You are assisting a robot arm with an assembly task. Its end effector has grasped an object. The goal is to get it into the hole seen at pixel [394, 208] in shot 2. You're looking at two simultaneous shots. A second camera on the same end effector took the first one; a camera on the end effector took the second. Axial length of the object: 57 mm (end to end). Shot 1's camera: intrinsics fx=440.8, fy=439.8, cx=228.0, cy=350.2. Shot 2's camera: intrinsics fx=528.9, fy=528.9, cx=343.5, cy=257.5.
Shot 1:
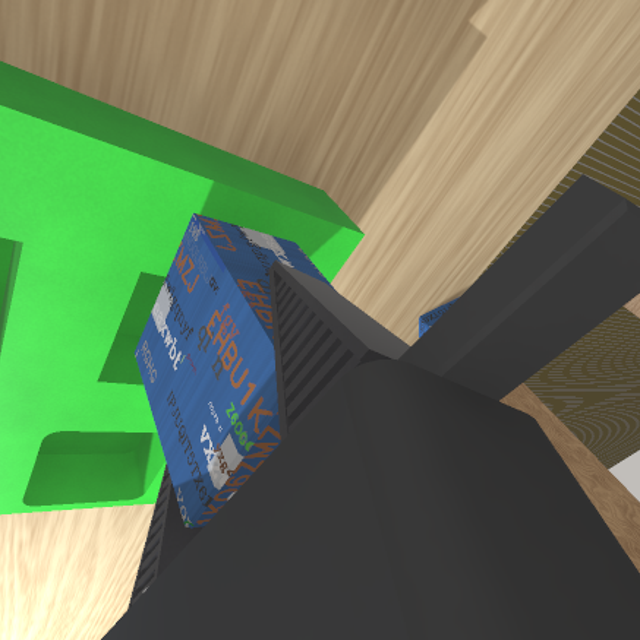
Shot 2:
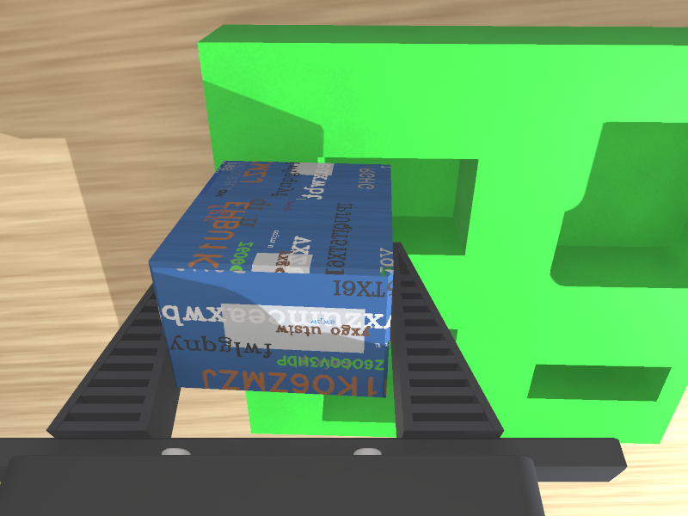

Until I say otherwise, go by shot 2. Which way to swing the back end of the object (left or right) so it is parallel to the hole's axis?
right
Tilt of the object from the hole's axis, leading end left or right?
right
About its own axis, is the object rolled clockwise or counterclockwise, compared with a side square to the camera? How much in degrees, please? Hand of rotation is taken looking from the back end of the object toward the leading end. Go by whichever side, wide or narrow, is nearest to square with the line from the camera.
counterclockwise, 16 deg
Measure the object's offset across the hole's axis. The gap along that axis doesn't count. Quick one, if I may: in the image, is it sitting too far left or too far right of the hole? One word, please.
left
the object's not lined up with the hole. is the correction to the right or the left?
to the right
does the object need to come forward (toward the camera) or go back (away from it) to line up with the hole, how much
back, 1.9 mm
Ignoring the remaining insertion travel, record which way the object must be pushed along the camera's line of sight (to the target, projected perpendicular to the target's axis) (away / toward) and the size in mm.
Away, 1.9 mm
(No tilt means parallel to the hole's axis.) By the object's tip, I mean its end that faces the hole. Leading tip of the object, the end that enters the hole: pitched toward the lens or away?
Away
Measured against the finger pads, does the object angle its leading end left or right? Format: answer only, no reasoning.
right
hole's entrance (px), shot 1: (165, 338)
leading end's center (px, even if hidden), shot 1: (211, 297)
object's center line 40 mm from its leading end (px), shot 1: (265, 401)
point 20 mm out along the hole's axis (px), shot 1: (179, 383)
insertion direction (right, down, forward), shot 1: [-0.30, -0.70, 0.65]
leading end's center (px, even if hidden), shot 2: (308, 214)
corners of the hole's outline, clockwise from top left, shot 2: (317, 157), (478, 159), (464, 255), (320, 253)
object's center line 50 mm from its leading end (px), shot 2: (279, 316)
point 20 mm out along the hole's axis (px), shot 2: (398, 241)
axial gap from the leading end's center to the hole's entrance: 9.2 mm
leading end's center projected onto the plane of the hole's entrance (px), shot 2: (311, 200)
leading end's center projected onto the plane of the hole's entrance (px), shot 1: (203, 278)
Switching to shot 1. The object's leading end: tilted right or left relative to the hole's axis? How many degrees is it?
left, 3 deg
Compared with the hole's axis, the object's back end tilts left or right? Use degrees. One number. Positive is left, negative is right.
-3
